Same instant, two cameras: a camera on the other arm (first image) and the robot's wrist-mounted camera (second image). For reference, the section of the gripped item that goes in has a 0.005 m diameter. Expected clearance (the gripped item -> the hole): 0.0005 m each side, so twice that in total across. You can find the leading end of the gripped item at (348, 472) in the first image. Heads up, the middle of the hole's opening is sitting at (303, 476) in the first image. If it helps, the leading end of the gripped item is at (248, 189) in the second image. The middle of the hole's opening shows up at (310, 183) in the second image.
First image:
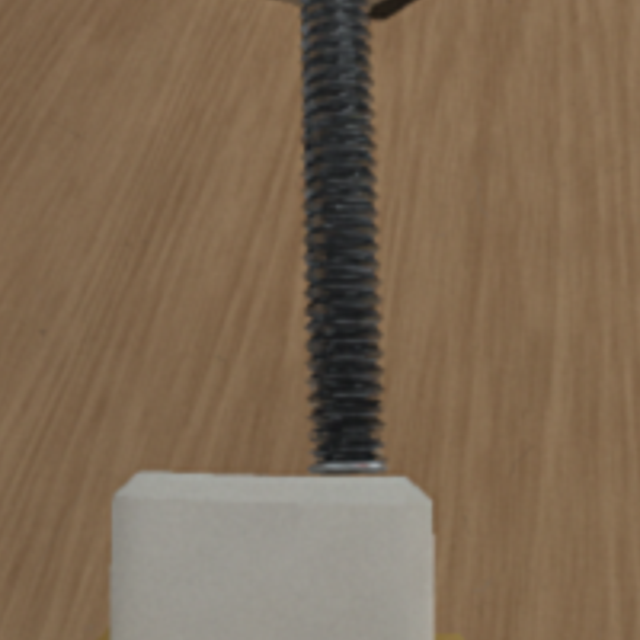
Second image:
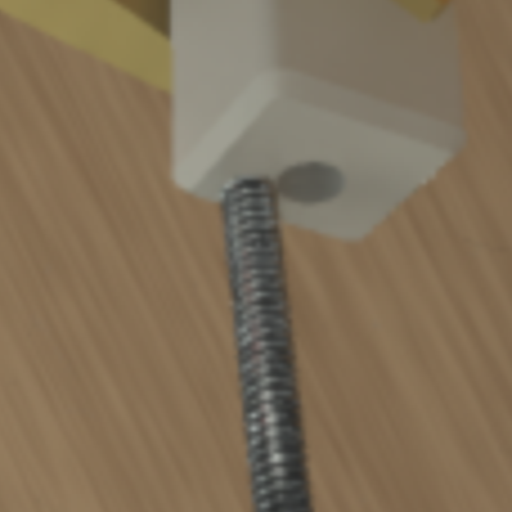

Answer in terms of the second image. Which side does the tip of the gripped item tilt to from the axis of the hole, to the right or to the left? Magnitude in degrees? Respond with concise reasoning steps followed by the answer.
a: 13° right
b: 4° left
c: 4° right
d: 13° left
Tip at (248, 189)
20 mm back along its center line: (271, 397)
If it were straight, that would be at (255, 398)
The difference has a component of 15.8 px to the right
At about 12.41 px/mm, that's 15.8 / 12.41 = 1.3 mm
Its rear end leans asin(1.3 / 20) = 4° that way, so its tip points to the left
Answer: b
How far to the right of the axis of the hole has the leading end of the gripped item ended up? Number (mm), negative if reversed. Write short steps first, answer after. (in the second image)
Tip at (248, 189), hole at (310, 183)
Gap along the axis ≈ 0.3 mm
Pushed straight in, it lands at (247, 186)
Its miss has a component of 63.1 px to the left
Scale that way ≈ 11.73 px/mm
Offset = 63.1 / 11.73 = 5.4 mm
Answer: -5.4
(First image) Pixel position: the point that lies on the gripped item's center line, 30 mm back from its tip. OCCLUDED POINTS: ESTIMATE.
(335, 21)
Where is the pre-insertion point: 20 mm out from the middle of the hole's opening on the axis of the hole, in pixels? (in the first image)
(306, 178)
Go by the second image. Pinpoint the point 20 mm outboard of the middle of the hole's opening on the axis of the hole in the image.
(321, 392)
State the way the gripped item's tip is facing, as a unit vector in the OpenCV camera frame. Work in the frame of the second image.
[-0.10, -0.92, 0.39]
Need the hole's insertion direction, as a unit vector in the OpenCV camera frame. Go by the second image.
[-0.03, -0.92, 0.39]
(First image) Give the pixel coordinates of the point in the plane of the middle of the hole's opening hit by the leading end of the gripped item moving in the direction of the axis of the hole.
(348, 477)
